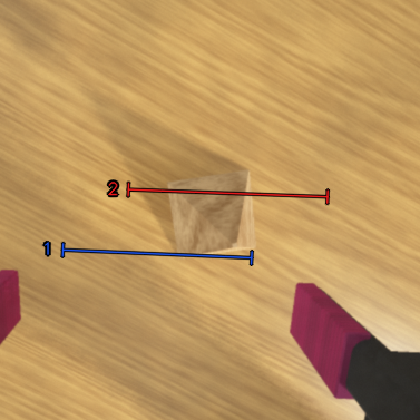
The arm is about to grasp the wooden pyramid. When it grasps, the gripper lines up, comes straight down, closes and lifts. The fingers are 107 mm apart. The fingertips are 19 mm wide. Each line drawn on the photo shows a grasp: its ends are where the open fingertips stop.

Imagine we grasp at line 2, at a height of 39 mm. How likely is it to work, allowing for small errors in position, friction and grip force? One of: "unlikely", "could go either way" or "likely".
unlikely
